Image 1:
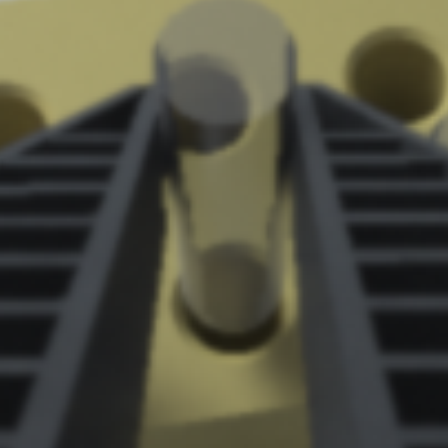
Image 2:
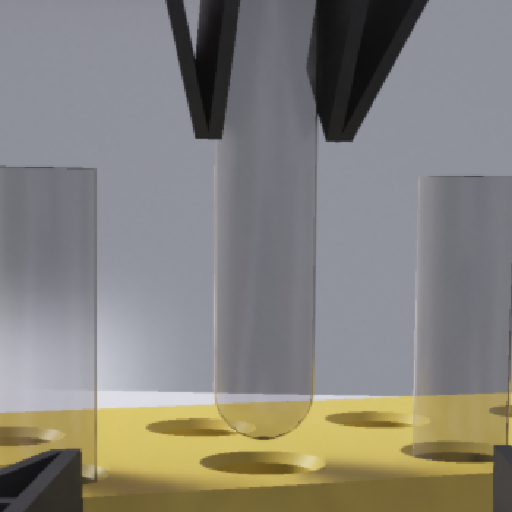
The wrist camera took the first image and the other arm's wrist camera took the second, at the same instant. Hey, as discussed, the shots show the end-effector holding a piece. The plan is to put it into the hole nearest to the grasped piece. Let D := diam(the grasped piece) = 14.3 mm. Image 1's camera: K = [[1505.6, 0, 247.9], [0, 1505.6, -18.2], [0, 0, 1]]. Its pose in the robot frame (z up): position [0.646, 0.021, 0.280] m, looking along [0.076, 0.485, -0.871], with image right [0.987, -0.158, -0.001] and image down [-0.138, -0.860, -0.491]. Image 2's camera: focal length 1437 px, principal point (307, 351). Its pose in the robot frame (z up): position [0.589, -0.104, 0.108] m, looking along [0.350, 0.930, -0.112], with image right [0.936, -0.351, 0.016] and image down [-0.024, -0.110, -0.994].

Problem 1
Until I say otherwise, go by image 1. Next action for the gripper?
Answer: It's lined up and straight, so slide it straight in.
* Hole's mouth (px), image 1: (233, 301)
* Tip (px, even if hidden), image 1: (233, 293)
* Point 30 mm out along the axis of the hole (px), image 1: (231, 228)
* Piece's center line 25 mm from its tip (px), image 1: (231, 232)
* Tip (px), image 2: (263, 438)
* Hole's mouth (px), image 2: (262, 462)
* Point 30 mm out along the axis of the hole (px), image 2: (265, 251)
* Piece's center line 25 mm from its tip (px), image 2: (265, 262)
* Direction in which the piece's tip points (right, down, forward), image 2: [-0.01, 0.99, 0.11]
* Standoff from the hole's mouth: 3.4 mm
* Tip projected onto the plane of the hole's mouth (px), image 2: (263, 462)
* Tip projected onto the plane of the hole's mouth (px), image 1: (233, 301)
